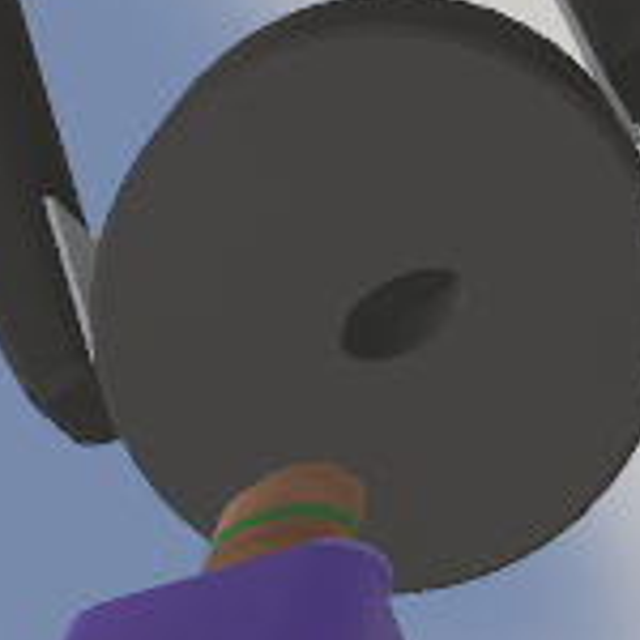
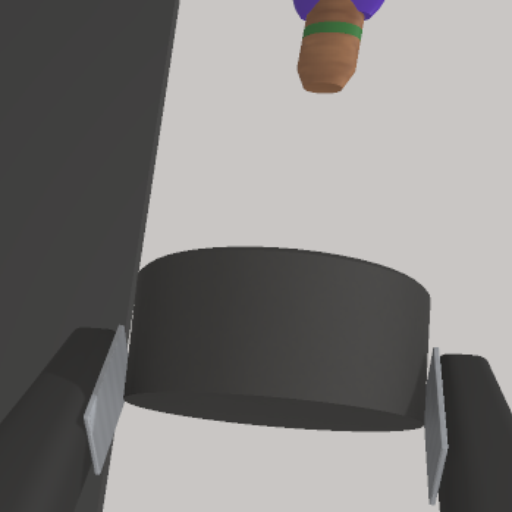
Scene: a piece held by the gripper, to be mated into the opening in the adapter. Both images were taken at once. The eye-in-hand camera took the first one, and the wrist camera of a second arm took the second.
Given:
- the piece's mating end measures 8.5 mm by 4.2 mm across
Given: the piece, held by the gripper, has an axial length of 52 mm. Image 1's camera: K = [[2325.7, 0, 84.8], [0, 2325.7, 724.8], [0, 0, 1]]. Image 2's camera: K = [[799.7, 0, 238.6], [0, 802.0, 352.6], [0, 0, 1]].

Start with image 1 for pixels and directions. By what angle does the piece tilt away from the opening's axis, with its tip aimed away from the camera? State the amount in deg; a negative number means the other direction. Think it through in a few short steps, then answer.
If it were straight, the piece would be seen about 19° from end-on
It's seen about 25° from end-on
Its back end leans 25 - 19 = 6° farther from the camera, so its tip points closer to the camera
=> -6

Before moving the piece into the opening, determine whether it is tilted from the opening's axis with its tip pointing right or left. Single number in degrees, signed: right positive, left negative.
2

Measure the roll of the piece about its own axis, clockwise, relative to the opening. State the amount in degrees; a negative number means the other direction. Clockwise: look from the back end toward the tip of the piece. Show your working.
Across its tip, its midline runs from [253, 502] to [345, 475]
Matched to the opening, that would run from [257, 510] to [340, 466]
So it's rolled about 11° clockwise
=> 11

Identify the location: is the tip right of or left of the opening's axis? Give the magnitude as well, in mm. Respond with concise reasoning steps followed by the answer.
Tip at [298, 488], opening at [401, 315]
Gap along the axis ≈ 29.4 mm
Pushed straight in, it lands at [333, 349]
Its miss has a component of 60.4 px left
Scale that way ≈ 14.98 px/mm
Offset = 60.4 / 14.98 = 4.0 mm
=> left, 4.0 mm

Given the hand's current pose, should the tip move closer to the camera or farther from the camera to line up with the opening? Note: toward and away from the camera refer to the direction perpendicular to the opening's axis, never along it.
closer

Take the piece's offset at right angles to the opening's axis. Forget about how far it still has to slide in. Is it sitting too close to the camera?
No
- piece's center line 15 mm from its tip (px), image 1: [260, 607]
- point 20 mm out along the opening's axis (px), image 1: [388, 400]
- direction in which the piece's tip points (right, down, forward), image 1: [0.21, -0.49, 0.85]
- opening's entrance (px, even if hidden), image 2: [269, 289]
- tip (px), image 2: [322, 88]
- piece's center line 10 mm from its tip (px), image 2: [333, 25]
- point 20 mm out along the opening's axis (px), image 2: [281, 150]
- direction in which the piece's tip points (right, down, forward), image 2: [-0.18, 0.96, -0.21]
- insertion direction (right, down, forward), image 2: [-0.09, 0.98, -0.17]
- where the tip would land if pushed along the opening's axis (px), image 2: [306, 291]
